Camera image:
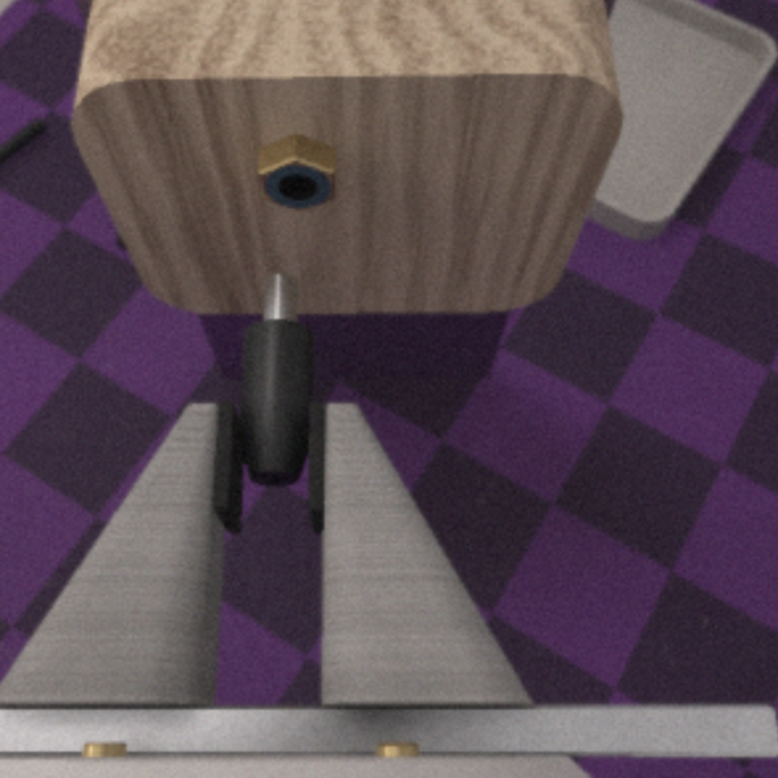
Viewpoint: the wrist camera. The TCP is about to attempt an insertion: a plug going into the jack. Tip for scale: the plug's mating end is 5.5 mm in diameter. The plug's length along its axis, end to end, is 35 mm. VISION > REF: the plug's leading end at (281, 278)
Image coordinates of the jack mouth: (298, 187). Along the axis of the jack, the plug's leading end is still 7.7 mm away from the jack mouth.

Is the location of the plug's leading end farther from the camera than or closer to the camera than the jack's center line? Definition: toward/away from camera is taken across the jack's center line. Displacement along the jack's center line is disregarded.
farther
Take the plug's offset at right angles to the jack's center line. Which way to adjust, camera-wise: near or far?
Near.
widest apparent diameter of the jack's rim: 40 px
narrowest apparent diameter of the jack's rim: 26 px
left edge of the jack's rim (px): (277, 186)
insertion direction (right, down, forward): [0.00, -0.93, 0.38]
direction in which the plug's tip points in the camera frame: [0.00, -0.92, 0.39]
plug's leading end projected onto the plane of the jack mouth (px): (283, 240)
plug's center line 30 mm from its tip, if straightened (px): (275, 447)
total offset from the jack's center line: 14.4 mm
